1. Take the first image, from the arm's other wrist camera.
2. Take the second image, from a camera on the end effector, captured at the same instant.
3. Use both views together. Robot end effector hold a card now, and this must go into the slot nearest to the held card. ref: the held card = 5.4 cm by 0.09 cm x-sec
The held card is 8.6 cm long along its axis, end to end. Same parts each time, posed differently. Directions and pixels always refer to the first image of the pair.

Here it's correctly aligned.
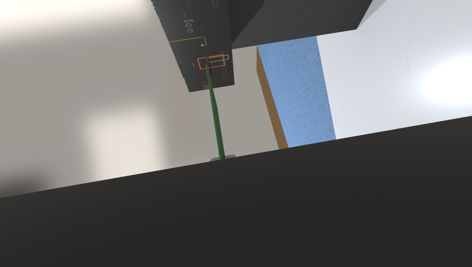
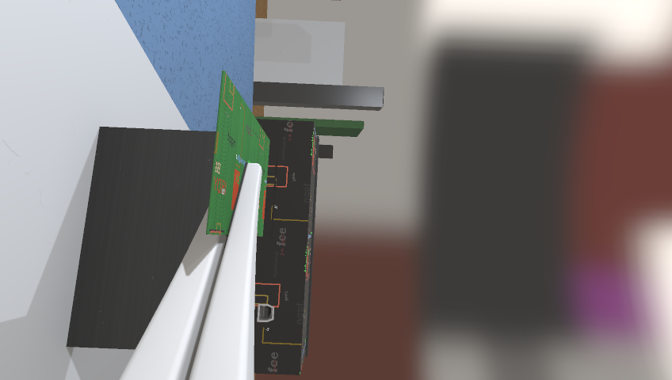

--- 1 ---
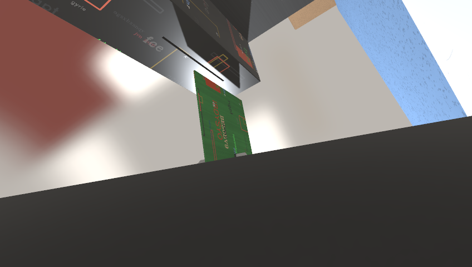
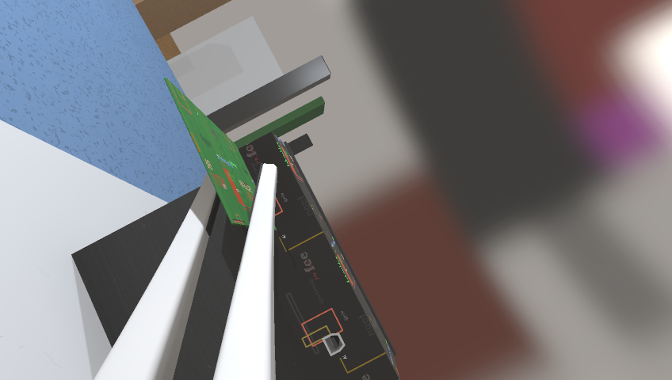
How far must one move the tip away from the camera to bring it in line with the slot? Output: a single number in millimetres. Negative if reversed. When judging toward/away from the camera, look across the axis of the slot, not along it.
-21
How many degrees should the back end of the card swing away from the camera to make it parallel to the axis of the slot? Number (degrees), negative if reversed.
-4.3
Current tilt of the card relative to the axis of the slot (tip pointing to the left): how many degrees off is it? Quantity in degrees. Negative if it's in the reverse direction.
-3.2
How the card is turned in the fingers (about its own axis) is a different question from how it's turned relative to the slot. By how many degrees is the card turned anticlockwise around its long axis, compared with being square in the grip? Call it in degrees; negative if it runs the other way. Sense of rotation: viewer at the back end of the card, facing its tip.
29.5
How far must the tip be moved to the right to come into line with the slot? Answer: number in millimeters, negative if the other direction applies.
-11
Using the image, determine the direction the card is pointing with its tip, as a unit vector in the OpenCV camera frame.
[-0.17, -0.92, 0.36]

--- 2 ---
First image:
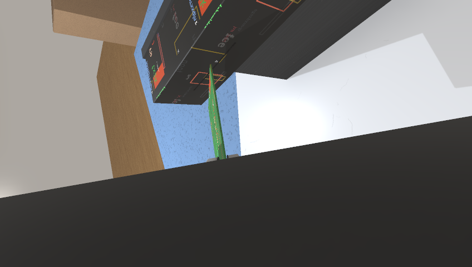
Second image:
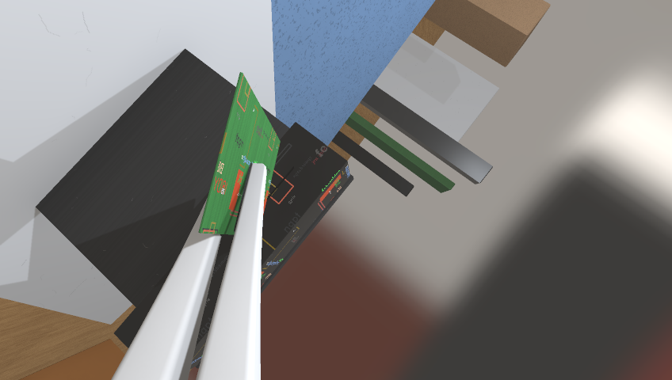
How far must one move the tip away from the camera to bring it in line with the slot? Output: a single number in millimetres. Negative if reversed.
-7
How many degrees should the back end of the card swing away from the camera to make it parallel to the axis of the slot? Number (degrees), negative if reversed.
3.6
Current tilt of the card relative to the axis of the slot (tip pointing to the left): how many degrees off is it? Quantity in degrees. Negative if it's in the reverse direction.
-5.0
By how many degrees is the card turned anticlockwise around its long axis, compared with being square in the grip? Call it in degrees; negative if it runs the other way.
-8.9
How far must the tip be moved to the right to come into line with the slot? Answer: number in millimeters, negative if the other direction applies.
5
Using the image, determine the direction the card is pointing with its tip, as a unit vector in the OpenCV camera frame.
[-0.17, -0.92, 0.36]

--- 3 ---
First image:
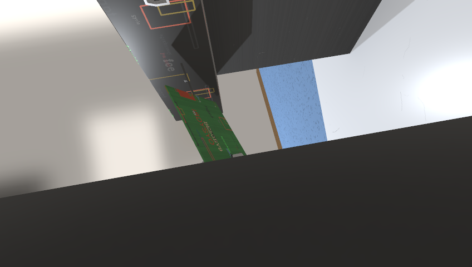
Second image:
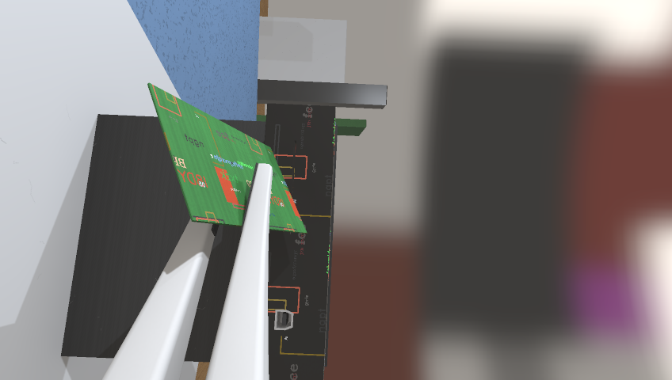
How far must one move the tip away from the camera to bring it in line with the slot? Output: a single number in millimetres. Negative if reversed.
3
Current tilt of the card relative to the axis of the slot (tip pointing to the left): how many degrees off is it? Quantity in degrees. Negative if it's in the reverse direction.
19.4
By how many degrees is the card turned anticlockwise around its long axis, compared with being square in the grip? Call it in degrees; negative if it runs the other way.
28.3
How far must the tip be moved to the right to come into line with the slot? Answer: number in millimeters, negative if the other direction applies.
-1
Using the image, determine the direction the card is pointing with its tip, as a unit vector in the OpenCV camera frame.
[-0.49, -0.81, 0.32]

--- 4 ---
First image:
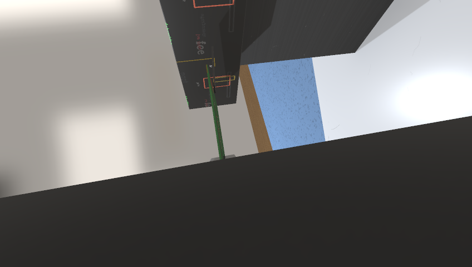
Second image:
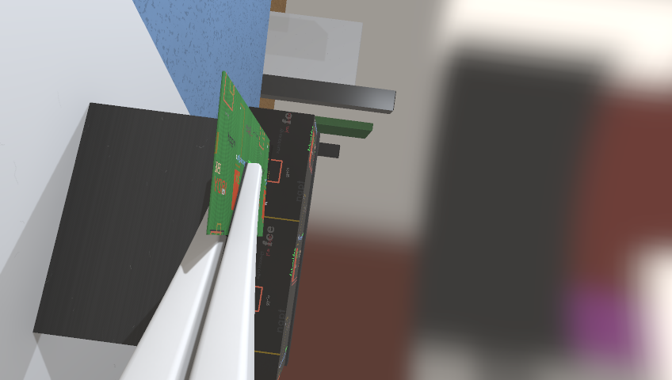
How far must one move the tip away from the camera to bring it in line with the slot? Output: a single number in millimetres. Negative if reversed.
0
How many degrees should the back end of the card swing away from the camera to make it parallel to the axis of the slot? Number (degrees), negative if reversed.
0.1
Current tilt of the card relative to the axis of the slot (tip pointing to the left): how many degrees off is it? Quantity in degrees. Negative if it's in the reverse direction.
-0.1
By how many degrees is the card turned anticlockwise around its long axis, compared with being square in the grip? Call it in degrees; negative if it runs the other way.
0.0
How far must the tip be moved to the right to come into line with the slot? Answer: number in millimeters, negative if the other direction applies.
3
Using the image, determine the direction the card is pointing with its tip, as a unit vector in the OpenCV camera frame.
[-0.17, -0.92, 0.36]
